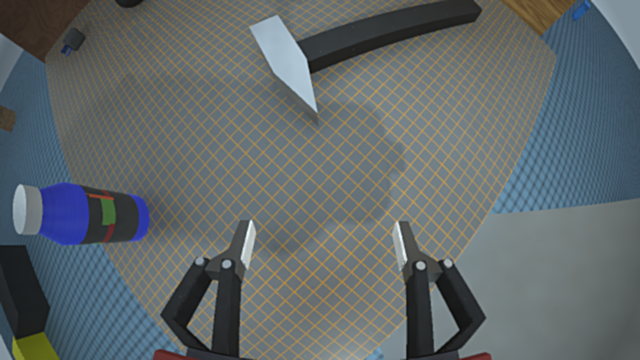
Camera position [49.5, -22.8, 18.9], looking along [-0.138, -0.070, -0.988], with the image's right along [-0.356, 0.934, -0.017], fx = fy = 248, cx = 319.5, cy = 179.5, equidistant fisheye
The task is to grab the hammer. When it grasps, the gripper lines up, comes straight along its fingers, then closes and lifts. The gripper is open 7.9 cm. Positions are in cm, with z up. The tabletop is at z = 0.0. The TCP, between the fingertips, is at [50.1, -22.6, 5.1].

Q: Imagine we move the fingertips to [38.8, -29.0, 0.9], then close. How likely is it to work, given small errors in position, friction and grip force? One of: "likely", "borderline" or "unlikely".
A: likely

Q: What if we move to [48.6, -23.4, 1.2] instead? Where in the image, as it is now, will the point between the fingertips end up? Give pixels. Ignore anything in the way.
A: [320, 203]

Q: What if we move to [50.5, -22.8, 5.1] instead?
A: [316, 234]
